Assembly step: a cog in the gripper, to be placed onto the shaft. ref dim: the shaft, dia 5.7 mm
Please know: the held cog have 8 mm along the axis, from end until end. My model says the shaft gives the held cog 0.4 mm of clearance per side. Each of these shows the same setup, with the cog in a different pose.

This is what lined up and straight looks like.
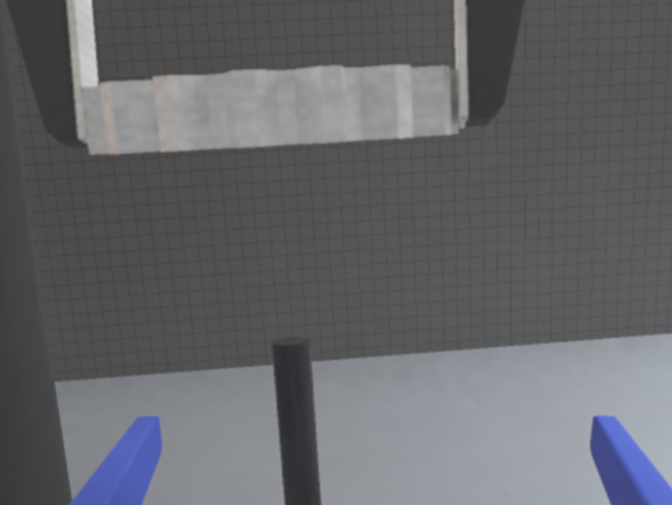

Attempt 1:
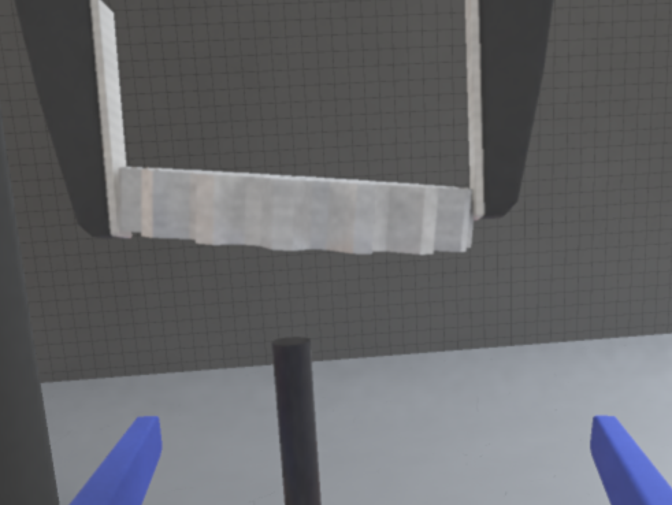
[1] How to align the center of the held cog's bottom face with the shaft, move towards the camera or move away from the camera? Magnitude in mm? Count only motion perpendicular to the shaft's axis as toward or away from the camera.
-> 1.9 mm towards

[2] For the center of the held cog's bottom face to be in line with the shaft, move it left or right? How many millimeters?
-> 2.0 mm left

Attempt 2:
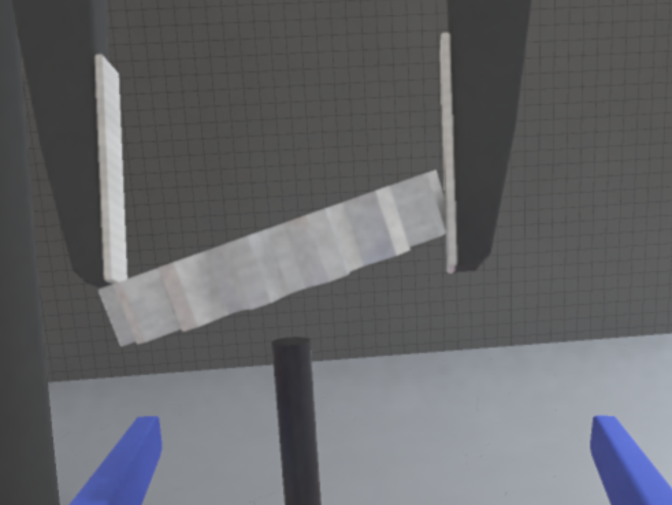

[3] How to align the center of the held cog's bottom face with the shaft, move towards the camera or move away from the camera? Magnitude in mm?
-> 0.3 mm away

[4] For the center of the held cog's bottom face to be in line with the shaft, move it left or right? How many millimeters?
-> 0.0 mm

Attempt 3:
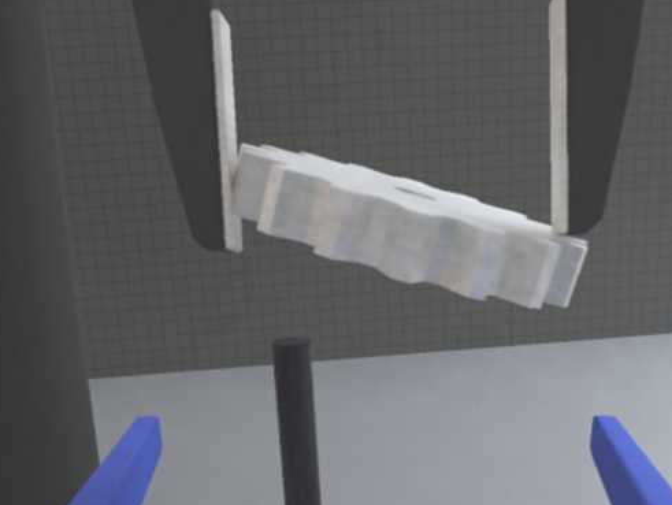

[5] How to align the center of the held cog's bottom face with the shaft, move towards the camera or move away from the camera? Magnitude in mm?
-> 0.3 mm away

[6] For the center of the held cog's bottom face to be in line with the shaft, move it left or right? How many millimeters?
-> 16.4 mm left

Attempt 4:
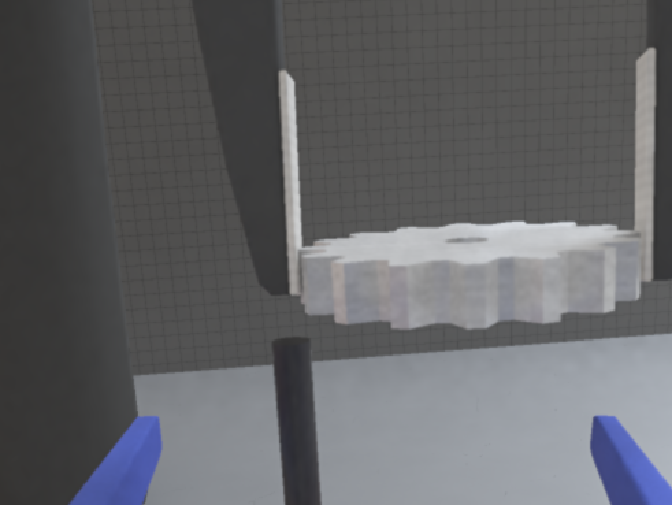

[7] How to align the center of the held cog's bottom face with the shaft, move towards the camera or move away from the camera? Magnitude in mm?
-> 6.0 mm towards

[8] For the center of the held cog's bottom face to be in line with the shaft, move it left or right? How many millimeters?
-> 26.5 mm left

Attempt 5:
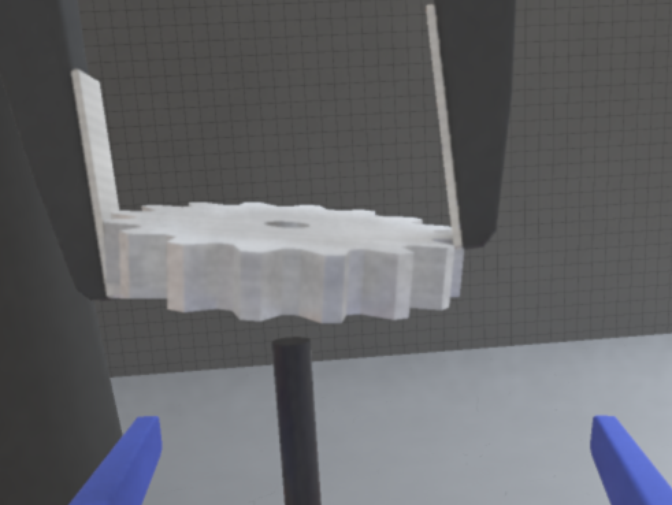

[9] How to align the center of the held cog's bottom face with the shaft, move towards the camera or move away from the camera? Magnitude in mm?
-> 0.3 mm away

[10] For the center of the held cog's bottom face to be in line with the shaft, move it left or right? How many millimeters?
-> 0.2 mm right

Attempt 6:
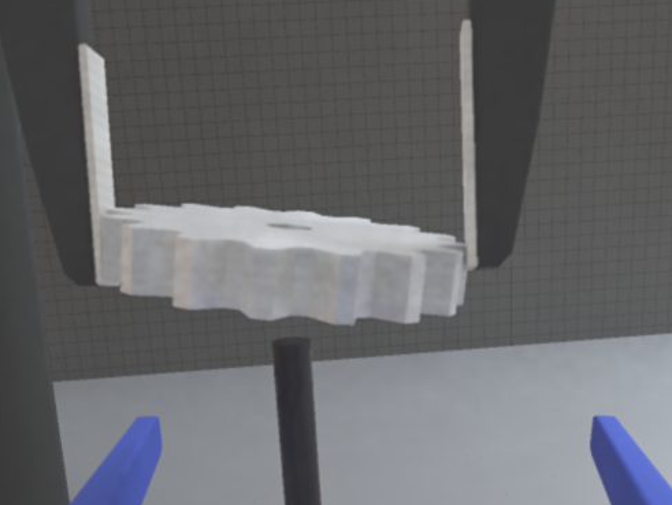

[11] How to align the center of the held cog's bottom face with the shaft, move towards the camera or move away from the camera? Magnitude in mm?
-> 3.6 mm away

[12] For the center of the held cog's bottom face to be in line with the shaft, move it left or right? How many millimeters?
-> 0.3 mm right

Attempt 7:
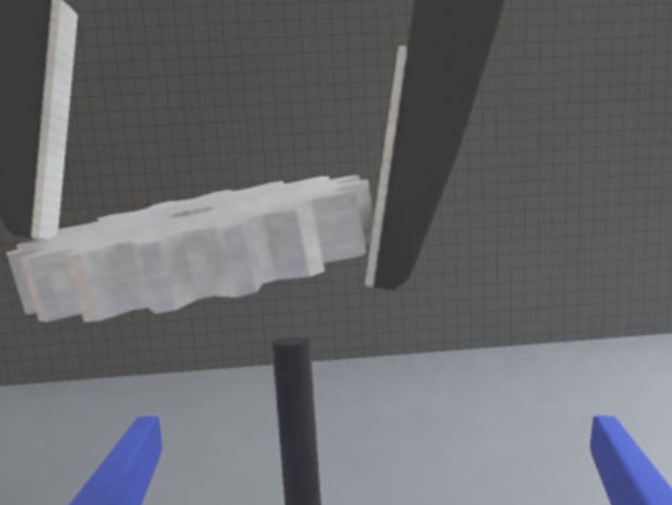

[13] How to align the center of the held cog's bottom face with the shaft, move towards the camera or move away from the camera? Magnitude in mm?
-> 0.1 mm away

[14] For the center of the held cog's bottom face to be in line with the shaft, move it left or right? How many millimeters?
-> 11.5 mm right
